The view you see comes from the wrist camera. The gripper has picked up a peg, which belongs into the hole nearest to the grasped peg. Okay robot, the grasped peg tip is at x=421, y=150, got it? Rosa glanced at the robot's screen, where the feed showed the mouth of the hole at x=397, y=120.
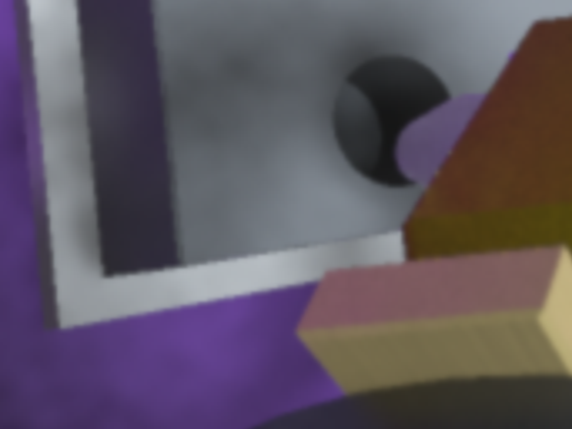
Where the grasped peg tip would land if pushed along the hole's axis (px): x=377, y=159

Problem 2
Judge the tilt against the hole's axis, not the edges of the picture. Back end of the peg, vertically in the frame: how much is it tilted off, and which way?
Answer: 7°, down

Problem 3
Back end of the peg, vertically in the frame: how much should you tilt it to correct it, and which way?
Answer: 7°, up

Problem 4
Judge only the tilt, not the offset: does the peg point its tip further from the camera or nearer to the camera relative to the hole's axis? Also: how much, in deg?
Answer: Nearer, 8°

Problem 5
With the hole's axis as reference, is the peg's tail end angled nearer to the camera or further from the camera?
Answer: Further

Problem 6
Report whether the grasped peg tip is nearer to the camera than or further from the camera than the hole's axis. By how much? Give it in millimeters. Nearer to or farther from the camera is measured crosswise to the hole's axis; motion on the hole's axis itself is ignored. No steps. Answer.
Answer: Nearer, 4 mm
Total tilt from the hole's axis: 10°
